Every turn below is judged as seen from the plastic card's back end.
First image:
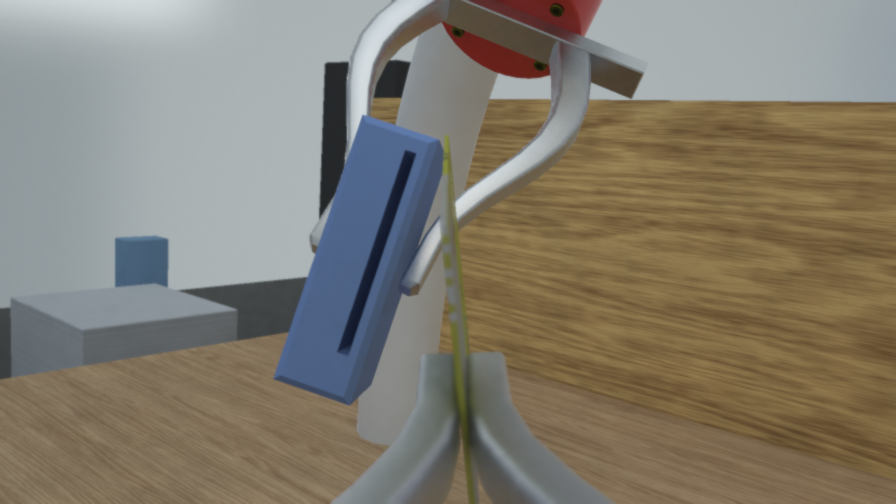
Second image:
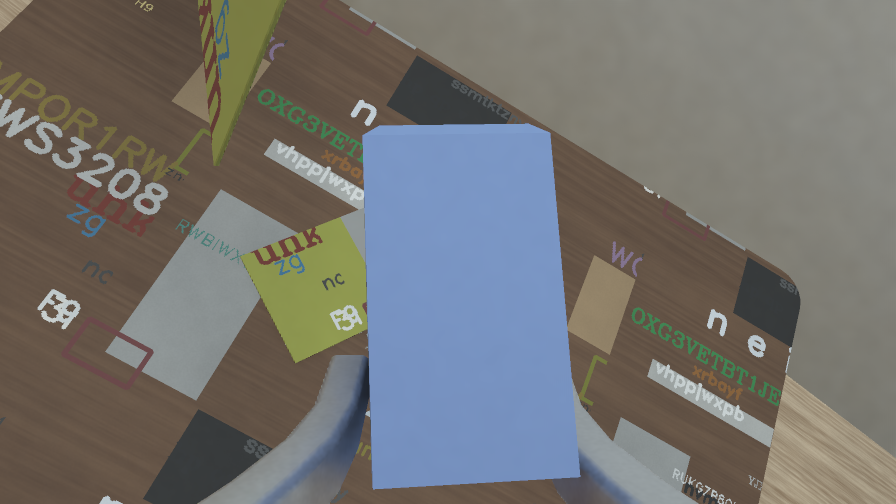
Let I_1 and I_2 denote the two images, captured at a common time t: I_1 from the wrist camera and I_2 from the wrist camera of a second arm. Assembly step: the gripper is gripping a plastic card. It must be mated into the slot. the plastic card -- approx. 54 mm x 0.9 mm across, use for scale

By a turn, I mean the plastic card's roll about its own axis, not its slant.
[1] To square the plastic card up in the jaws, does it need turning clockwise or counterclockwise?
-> Clockwise
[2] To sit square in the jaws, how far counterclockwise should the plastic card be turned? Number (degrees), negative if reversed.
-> -4
